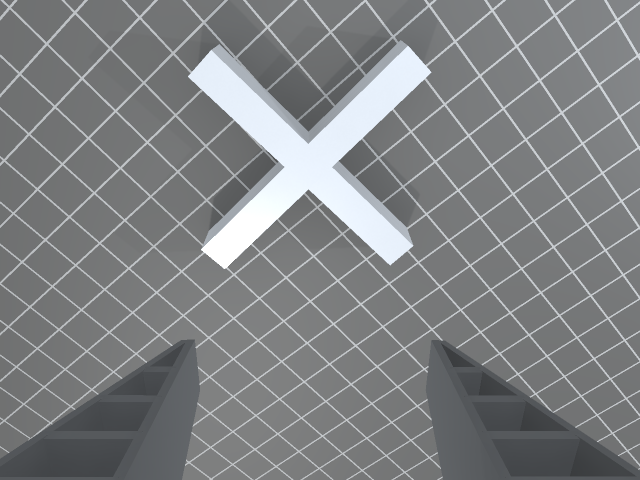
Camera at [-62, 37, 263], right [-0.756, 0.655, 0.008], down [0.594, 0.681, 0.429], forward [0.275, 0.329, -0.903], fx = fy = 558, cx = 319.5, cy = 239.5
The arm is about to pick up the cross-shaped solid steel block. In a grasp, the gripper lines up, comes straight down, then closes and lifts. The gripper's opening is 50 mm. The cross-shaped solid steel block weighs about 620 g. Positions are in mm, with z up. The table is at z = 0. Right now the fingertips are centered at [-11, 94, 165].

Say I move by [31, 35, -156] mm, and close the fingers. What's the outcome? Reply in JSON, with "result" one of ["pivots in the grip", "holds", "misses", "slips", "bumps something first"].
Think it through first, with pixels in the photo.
Open fingertips: [264, 244] and [363, 245]
Their height above the table: 9 mm
Way in: a finger hits the cross-shaped solid steel block at [371, 248].
Answer: {"result": "bumps something first"}
